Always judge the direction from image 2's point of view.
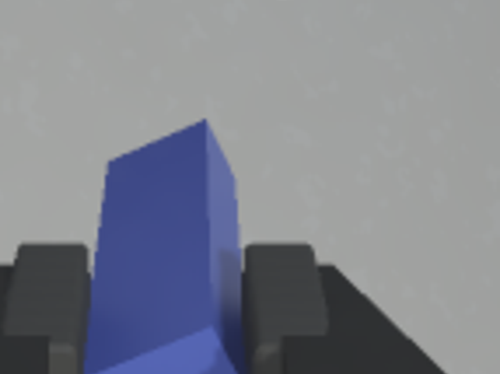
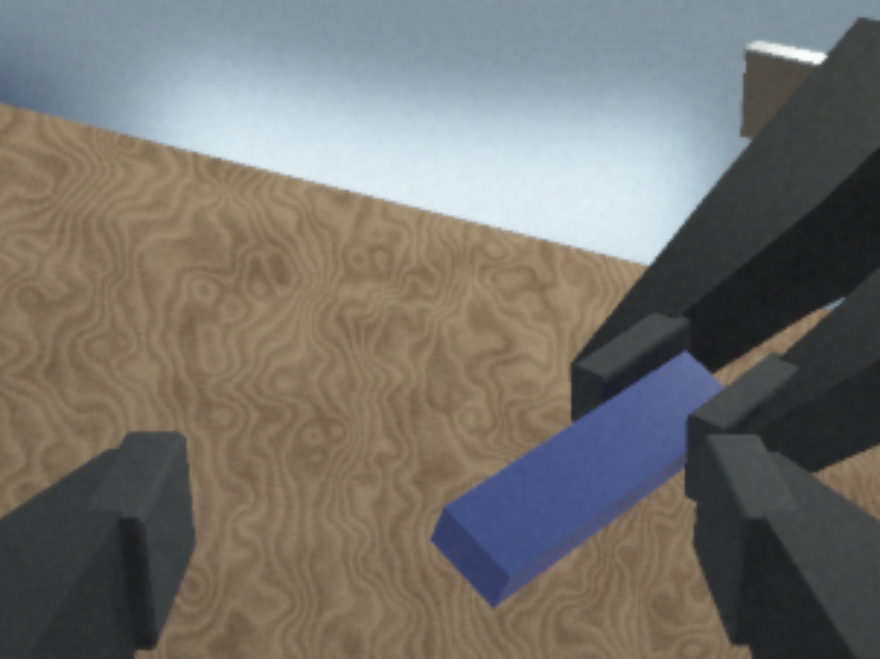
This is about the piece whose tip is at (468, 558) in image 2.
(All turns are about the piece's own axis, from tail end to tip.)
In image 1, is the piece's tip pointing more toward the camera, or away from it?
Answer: Away
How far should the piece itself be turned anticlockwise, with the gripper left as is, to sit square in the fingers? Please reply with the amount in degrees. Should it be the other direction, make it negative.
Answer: 25.5
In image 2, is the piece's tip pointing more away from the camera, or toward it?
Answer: Toward
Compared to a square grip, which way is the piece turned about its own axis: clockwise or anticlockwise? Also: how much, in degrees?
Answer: 25.5° clockwise
